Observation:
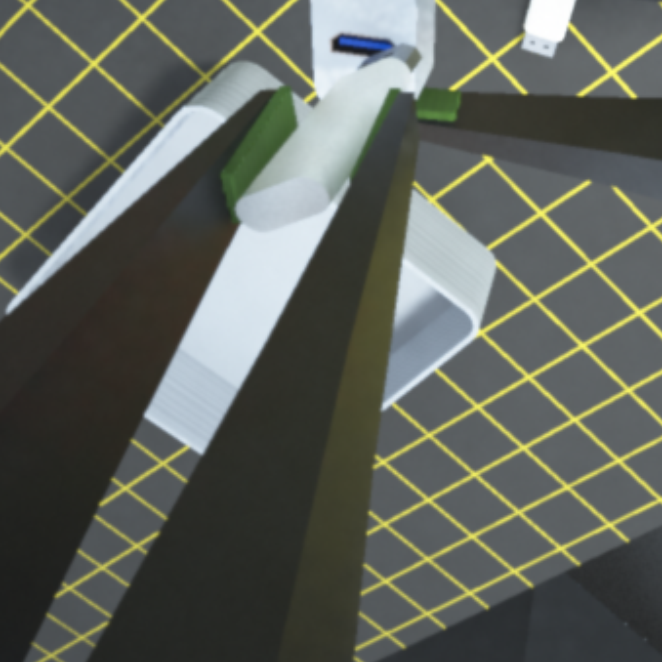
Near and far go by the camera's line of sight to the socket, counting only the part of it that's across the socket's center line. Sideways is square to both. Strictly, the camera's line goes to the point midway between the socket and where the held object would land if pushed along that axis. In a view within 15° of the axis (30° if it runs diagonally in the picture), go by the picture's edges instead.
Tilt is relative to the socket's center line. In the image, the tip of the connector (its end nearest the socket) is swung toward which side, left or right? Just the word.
right
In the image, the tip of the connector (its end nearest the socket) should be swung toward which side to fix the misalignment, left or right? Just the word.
left
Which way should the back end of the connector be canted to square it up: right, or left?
It should be canted right.
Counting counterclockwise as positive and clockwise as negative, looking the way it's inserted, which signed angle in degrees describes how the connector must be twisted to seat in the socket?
-34°
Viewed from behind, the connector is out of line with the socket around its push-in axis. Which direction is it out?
Counterclockwise
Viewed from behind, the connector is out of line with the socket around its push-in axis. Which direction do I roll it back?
Clockwise
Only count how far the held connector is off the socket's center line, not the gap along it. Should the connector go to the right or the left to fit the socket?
It should go to the left.
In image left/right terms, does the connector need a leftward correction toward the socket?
Yes
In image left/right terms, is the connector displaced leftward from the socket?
No
